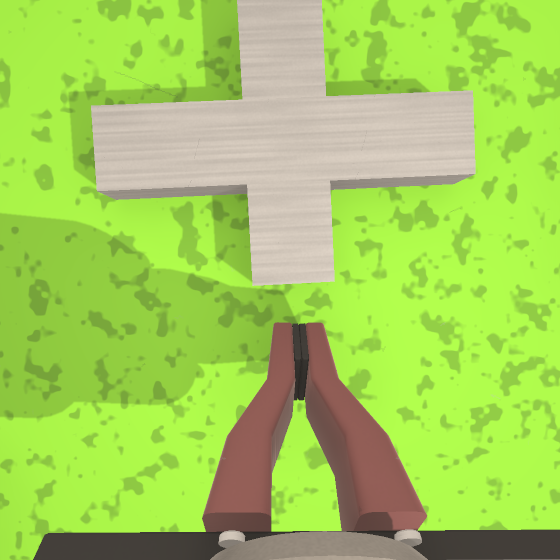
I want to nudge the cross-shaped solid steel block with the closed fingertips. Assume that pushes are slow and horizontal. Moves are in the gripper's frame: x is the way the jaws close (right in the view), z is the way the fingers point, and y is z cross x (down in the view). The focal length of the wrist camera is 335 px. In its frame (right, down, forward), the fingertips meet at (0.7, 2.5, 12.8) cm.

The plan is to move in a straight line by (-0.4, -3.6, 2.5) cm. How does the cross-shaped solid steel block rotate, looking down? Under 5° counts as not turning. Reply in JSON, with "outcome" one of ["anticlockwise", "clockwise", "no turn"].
{"outcome": "no turn"}

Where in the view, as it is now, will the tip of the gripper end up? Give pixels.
(288, 229)

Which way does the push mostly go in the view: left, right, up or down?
up

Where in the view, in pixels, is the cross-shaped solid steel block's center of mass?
(285, 147)

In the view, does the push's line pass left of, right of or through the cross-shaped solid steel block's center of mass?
Through it

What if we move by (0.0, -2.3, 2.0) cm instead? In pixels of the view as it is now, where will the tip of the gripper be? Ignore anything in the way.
(297, 263)
